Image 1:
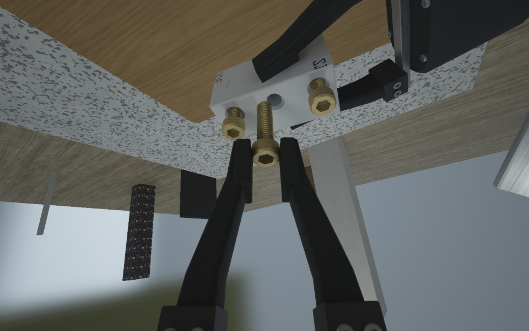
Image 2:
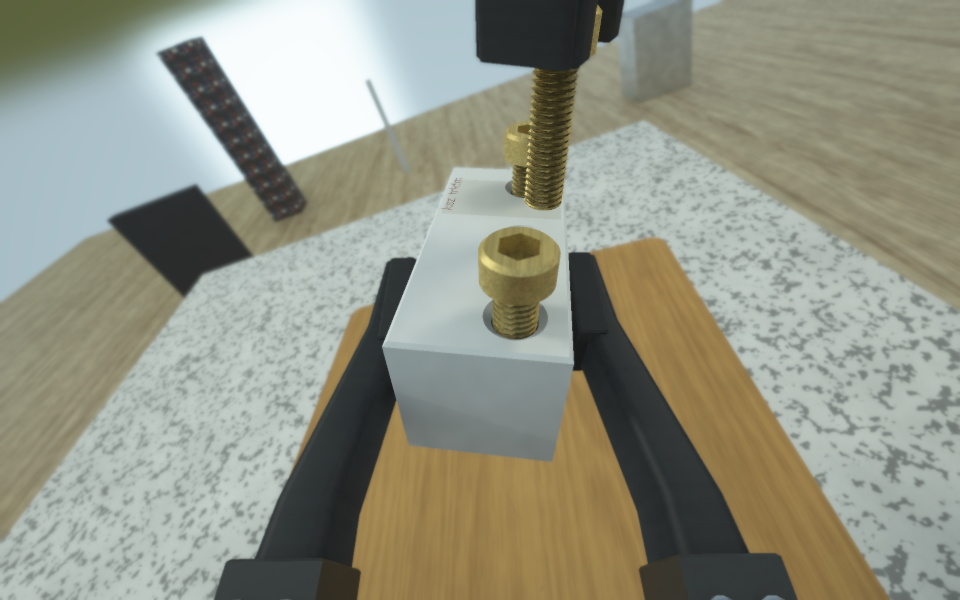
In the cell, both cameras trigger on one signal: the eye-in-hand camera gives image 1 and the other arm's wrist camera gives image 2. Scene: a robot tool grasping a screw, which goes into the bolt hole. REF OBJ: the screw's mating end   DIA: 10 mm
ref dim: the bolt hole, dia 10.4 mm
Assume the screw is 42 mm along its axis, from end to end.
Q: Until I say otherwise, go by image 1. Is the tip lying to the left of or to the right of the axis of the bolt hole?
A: left
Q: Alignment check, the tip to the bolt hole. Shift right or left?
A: right
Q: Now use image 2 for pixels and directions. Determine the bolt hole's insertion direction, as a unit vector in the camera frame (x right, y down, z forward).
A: [0.02, 0.74, 0.68]
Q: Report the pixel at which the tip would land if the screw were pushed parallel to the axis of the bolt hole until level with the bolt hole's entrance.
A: [540, 228]
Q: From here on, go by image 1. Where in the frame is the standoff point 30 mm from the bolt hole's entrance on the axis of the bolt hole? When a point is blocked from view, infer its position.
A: [276, 133]
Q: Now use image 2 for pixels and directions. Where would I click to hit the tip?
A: [542, 201]
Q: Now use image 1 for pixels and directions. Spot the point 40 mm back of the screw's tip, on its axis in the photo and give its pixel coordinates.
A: [265, 155]
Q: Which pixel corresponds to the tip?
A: [264, 107]
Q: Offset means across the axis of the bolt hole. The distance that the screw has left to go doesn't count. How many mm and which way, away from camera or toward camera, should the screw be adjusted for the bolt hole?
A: 2.8 mm away from the camera.
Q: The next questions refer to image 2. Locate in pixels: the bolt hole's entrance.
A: [522, 239]
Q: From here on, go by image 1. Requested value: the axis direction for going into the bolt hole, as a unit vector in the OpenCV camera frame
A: [-0.02, -0.80, 0.60]
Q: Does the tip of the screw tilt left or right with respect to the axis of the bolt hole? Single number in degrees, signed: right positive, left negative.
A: 0
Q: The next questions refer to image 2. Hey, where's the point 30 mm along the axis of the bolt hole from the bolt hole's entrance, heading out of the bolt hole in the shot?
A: [529, 124]
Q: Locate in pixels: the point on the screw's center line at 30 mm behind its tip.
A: [555, 75]
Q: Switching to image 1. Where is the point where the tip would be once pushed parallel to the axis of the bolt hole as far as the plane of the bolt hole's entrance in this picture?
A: [264, 98]
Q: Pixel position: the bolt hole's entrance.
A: [274, 101]
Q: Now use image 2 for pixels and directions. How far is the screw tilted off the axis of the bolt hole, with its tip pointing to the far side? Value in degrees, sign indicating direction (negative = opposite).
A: 0
